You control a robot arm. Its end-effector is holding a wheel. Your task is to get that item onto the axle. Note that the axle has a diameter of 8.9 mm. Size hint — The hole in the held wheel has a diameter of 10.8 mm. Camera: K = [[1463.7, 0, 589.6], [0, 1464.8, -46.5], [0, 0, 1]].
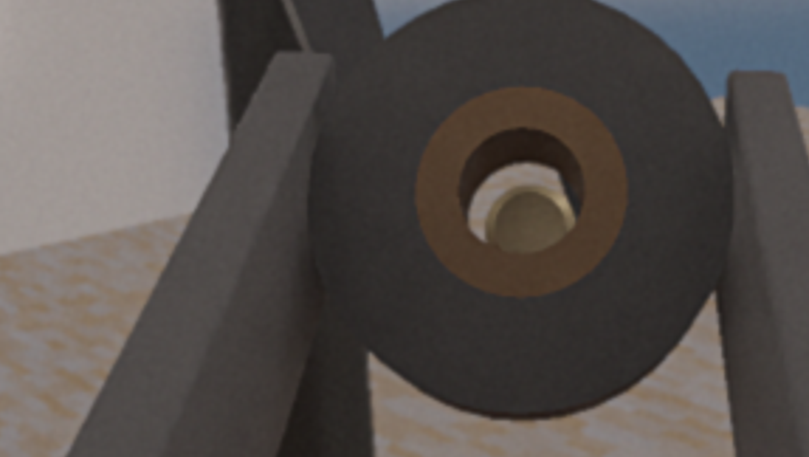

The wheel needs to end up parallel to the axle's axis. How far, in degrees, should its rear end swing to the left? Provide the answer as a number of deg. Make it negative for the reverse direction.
0

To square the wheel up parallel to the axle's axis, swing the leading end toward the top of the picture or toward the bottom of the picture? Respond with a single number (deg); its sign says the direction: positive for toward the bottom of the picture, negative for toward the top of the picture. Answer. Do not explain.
2
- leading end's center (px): [526, 220]
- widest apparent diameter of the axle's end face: 72 px
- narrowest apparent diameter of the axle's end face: 70 px
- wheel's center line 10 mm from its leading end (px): [523, 199]
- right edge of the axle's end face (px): [565, 227]
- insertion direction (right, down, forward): [-0.02, 0.39, 0.92]
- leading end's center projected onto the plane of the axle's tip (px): [526, 225]
